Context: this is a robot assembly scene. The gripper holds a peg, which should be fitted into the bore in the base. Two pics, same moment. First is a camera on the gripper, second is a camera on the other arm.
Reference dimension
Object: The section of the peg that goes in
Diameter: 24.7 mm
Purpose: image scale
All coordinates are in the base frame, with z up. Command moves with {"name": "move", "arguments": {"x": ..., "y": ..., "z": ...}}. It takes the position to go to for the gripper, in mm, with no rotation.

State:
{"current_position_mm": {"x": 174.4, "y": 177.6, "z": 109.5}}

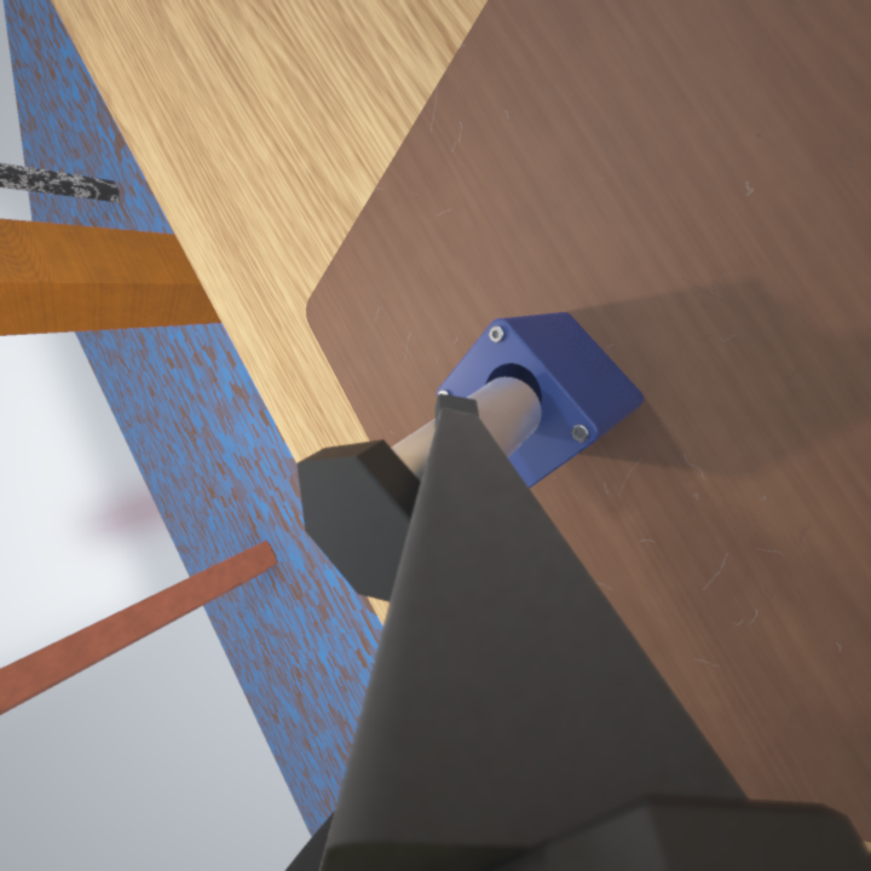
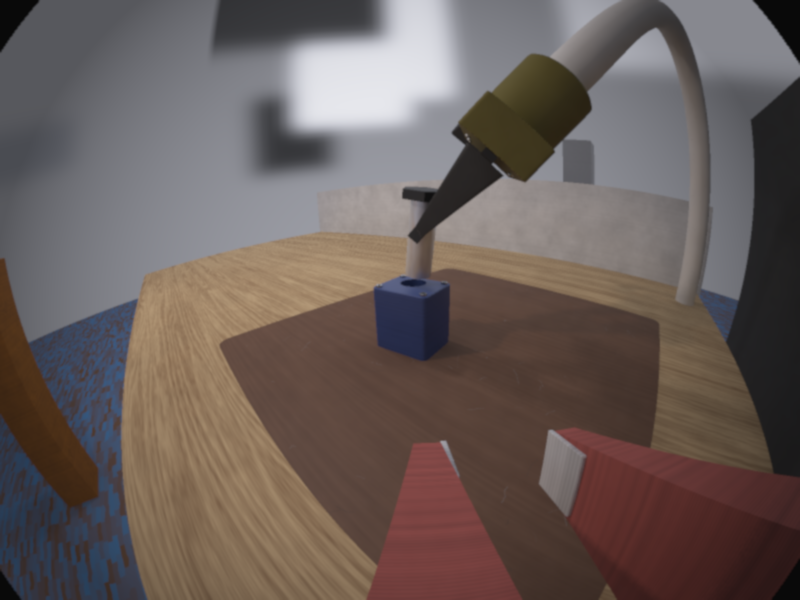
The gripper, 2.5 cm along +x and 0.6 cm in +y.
{"name": "move", "arguments": {"x": 199.4, "y": 183.6, "z": 109.5}}
